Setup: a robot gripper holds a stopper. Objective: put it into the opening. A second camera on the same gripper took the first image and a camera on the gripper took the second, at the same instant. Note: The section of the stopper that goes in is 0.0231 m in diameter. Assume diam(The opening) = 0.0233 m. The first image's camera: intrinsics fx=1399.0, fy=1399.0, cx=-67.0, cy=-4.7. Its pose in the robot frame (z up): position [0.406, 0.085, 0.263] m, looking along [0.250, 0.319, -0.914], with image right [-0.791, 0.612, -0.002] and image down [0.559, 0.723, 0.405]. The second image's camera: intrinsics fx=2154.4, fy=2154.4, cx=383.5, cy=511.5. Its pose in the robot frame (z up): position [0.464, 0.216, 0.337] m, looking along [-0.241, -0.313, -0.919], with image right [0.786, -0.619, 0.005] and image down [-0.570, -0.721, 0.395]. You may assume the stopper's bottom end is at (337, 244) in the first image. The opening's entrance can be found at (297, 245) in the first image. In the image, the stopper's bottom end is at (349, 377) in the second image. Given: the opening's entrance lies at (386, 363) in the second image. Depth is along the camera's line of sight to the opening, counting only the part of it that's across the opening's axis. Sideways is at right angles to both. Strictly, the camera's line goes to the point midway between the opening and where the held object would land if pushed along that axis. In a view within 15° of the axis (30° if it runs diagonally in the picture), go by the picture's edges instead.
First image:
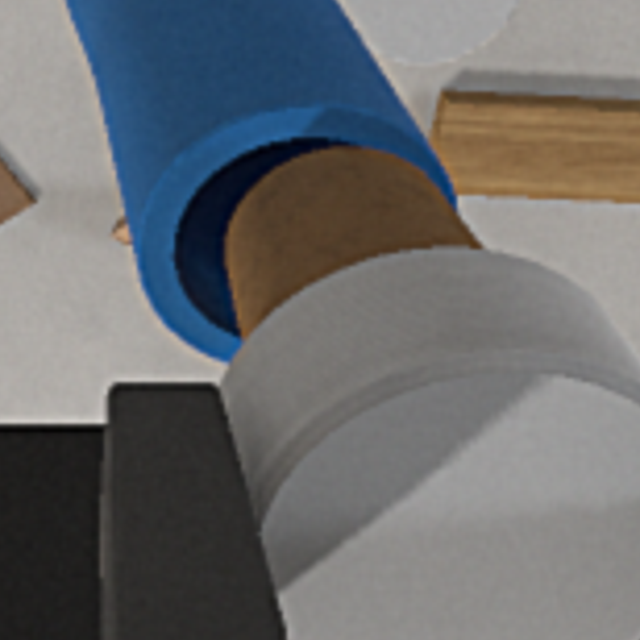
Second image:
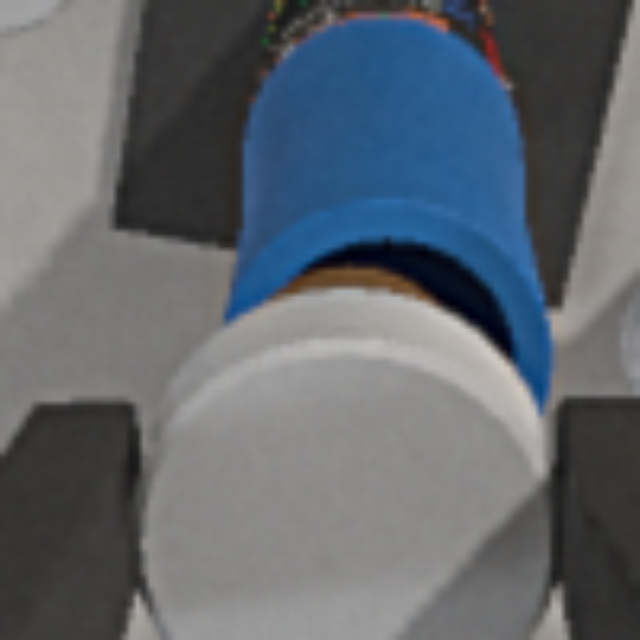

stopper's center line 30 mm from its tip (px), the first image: (443, 475)
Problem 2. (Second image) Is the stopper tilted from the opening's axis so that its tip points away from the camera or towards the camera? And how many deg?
0 deg
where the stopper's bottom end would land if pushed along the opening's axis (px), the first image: (334, 236)
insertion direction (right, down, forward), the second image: [0.00, -0.39, 0.92]
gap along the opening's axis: 1.2 mm
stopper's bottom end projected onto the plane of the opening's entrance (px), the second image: (349, 373)
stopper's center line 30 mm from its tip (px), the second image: (347, 510)
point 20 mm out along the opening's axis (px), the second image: (387, 444)
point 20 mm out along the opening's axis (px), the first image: (356, 386)
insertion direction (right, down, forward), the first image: [0.00, -0.41, 0.91]
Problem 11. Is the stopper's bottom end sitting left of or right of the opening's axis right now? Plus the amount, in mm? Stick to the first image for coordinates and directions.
right, 3.4 mm
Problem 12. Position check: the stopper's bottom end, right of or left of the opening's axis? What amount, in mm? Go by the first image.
right, 3.4 mm
